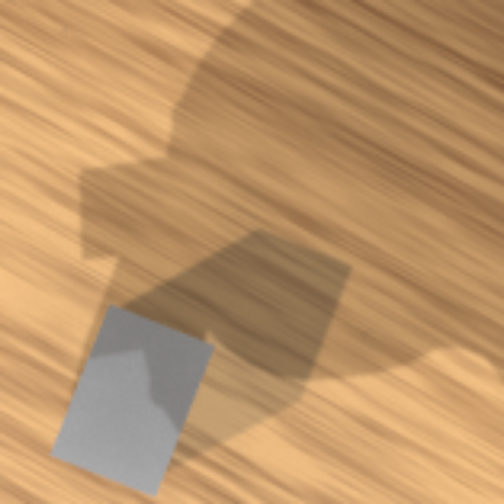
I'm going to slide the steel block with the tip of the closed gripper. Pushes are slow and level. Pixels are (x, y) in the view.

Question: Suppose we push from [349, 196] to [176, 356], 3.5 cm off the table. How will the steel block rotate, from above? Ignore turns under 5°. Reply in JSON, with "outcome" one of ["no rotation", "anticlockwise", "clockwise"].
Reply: {"outcome": "no rotation"}
